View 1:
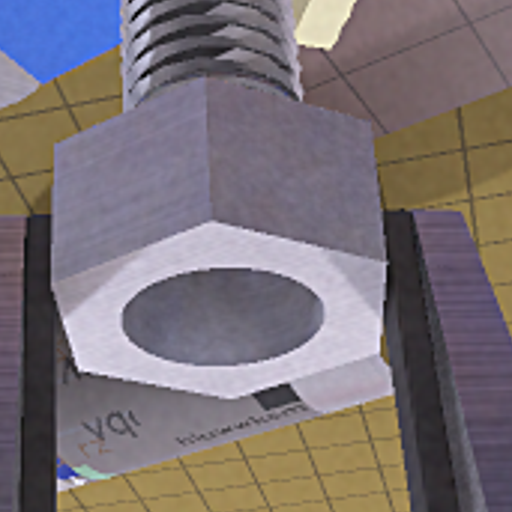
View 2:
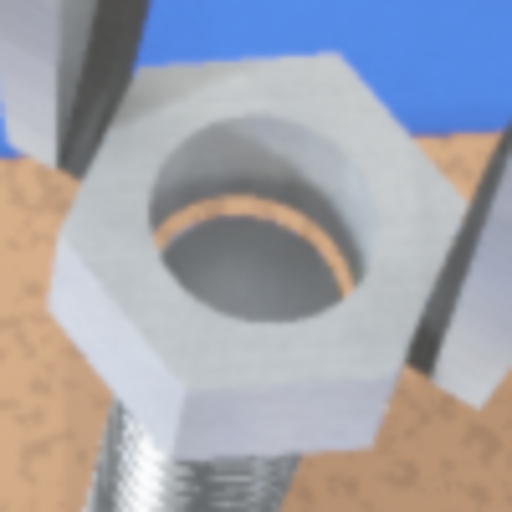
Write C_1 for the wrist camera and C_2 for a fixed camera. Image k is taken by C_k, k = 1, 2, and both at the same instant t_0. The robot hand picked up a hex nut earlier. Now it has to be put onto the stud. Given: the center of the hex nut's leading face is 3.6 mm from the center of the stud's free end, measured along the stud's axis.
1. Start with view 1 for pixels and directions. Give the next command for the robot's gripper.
Tilt the hex nut's tail end 2° toward the viewer, pivoting on its leading end. Move the hex nut 0.0014 m toward the viewer. Then guide it straight on.
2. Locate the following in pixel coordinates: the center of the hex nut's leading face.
(216, 181)
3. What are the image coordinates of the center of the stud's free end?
(214, 138)
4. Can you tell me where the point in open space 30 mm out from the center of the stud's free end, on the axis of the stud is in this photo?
(234, 452)
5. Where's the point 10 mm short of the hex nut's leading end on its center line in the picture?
(221, 281)
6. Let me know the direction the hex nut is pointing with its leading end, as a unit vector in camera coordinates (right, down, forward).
[-0.01, -0.87, 0.50]
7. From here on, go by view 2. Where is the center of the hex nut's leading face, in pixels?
(243, 296)
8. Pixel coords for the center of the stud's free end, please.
(245, 302)
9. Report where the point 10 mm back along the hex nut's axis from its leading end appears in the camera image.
(258, 239)
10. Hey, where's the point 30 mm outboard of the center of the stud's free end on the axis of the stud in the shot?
(304, 111)
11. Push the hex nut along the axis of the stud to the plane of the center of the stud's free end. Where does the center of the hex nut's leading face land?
(237, 317)
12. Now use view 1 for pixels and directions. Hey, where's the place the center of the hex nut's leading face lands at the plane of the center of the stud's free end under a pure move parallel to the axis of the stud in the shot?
(214, 149)
